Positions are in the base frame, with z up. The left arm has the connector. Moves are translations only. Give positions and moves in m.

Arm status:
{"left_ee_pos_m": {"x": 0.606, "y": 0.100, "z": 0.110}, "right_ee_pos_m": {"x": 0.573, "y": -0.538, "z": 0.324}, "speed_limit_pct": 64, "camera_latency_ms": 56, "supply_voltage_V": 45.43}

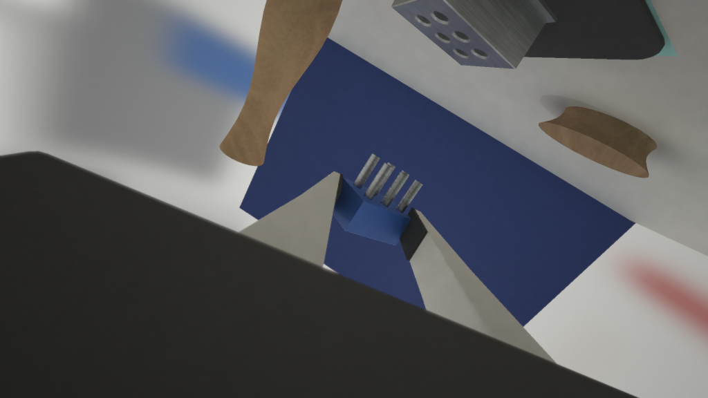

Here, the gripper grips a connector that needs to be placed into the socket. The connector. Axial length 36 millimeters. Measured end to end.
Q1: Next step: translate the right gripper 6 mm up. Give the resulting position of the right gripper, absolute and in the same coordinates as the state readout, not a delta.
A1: {"x": 0.573, "y": -0.538, "z": 0.330}
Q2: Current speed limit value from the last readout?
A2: 64%
